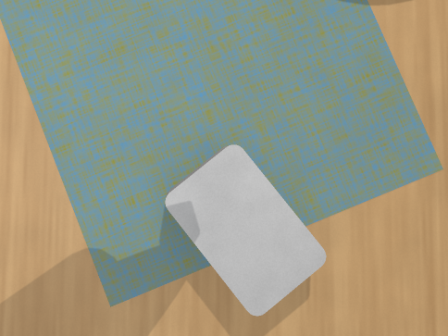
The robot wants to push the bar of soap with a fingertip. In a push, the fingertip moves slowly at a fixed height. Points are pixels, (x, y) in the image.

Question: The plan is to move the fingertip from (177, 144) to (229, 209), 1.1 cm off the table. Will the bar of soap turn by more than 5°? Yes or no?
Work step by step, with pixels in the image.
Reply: In the image, it goes mostly down.
The center of mass is at (241, 225).
The push's line passes through the center of mass.
Pushing down, through the center of mass, slides it with almost no turn.
Answer: No
